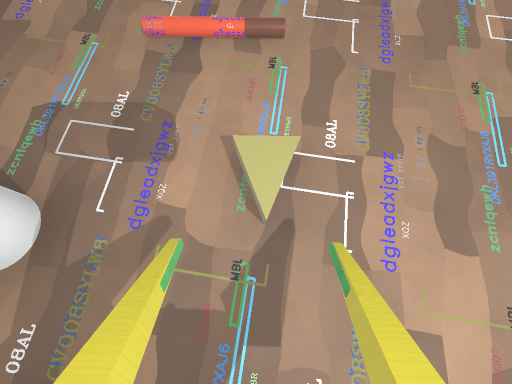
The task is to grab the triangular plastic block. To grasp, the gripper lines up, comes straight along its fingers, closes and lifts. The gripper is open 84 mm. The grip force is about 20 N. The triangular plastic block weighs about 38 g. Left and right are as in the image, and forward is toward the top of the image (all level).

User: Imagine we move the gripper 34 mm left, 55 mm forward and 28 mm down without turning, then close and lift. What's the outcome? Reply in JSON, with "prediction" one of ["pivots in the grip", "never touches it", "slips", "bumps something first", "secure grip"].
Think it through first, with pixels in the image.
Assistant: Open fingertips: (159, 169) and (266, 172)
Their height above the table: 12 mm
Way in: a finger hits the triangular plastic block at (267, 195).
Answer: {"prediction": "bumps something first"}

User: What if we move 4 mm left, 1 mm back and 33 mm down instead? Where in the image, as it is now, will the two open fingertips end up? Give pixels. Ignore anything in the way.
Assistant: (192, 244) and (307, 247)

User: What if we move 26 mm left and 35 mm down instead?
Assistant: (165, 242) and (277, 245)
